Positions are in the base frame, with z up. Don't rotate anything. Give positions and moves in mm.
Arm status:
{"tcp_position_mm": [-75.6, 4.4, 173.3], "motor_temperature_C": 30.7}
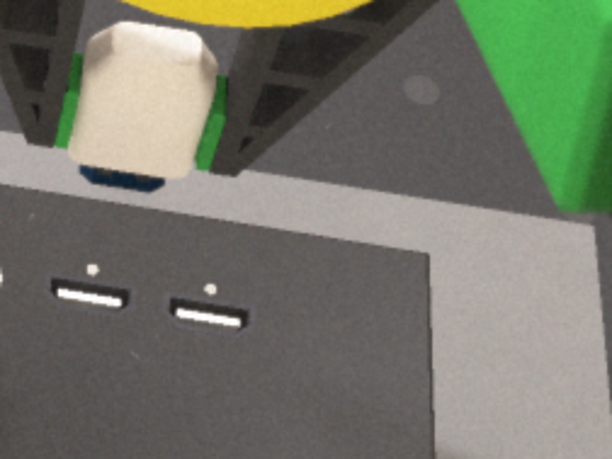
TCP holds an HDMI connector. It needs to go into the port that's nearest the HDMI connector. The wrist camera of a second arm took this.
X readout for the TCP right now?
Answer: -75.6

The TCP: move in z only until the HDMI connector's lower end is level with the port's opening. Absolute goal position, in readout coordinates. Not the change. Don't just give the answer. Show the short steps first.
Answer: Now at [-75.6, 4.4, 173.3]
Move by [0.0, 0.0, -40.2]
x: -75.6 + 0.0 = -75.6
y: 4.4 + 0.0 = 4.4
z: 173.3 - 40.2 = 133.1
So: [-75.6, 4.4, 133.1]
